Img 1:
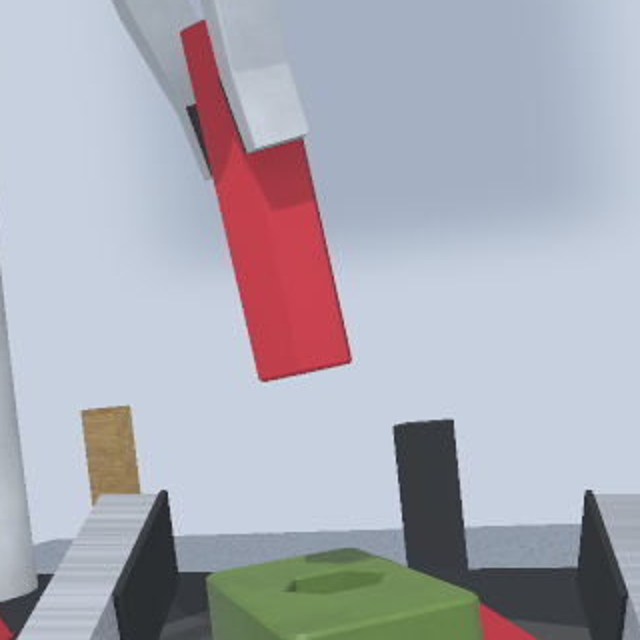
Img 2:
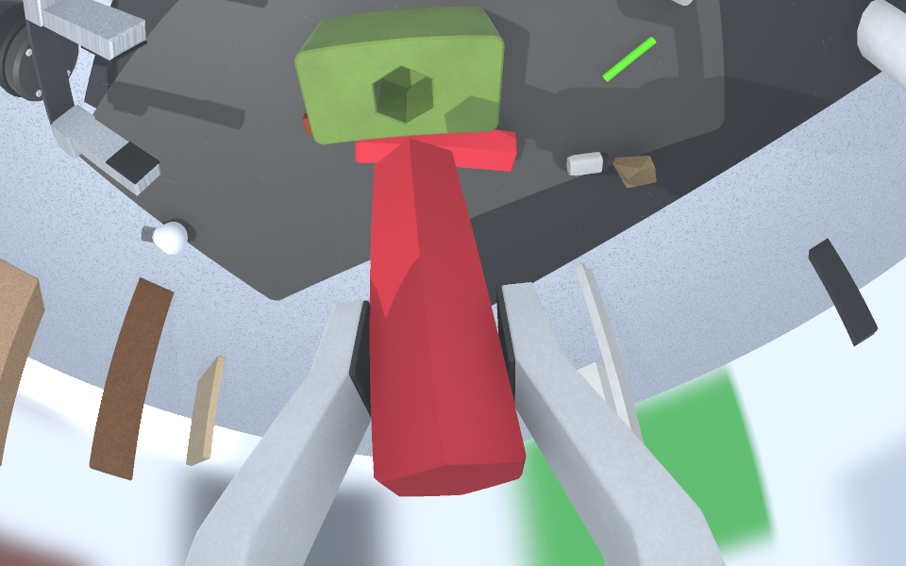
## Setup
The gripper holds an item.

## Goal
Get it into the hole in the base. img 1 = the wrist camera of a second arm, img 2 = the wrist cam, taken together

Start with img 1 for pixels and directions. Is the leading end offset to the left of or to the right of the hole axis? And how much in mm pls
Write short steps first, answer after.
Leading end at [307, 372], hole at [335, 580]
Gap along the axis ≈ 75.0 mm
Pushed straight in, it lands at [329, 577]
Its miss has a component of 4.9 px left
Scale that way ≈ 2.78 px/mm
Offset = 4.9 / 2.78 = 1.8 mm
=> left, 1.8 mm

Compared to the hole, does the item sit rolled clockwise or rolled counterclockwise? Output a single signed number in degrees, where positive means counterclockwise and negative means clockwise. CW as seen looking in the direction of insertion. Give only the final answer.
6

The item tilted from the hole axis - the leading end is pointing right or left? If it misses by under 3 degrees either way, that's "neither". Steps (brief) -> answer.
Leading end at [307, 372]
50 mm back along its center line: [276, 235]
If it were straight, that would be at [292, 233]
The difference has a component of 15.7 px left
At about 2.82 px/mm, that's 15.7 / 2.82 = 5.6 mm
Its rear end leans asin(5.6 / 50) = 6° that way, so its leading end points right
=> right

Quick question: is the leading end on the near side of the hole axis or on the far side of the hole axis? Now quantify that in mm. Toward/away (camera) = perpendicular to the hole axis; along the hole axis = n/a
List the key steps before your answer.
Img 1: leading end at [307, 372], hole at [335, 580]
Img 2: leading end at [416, 174], hole at [403, 96]
Let g be the gap along the axis, d the offset away from img 1's camera, and s the offset to the right in img 1
s ≈ -1.8 mm
In img 1 it looks 74.5 mm out along the axis: 0.98 g + 0.22 d = 74.5
In img 2 it looks 6.2 mm across the axis (right is positive): 0.98 d - 0.22 s = 6.2
Solving: g = 74.7 mm, d = 5.9 mm
=> far side, 5.9 mm

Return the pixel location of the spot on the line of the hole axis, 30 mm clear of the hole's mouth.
[326, 497]

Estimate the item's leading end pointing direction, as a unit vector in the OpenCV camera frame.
[0.21, 0.98, 0.06]

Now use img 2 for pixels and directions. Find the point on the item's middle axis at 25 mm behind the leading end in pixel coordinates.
[420, 209]

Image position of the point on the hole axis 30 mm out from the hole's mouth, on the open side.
[403, 122]

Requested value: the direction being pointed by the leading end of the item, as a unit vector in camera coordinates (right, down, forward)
[-0.14, -0.75, 0.65]

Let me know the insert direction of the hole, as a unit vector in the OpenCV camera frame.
[-0.09, -0.81, 0.57]

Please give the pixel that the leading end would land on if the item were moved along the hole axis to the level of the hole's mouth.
[414, 96]

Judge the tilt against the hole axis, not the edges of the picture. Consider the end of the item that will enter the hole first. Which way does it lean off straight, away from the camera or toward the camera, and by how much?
Away from the camera, 6°
